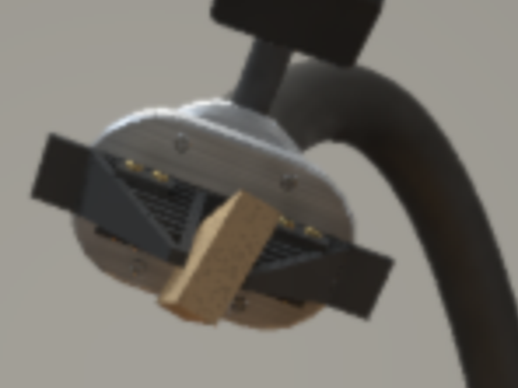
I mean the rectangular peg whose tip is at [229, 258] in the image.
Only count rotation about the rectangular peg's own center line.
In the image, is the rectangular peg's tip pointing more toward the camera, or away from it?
toward
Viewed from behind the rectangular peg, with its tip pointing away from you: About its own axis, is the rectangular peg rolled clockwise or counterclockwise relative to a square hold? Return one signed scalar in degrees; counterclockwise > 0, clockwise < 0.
11
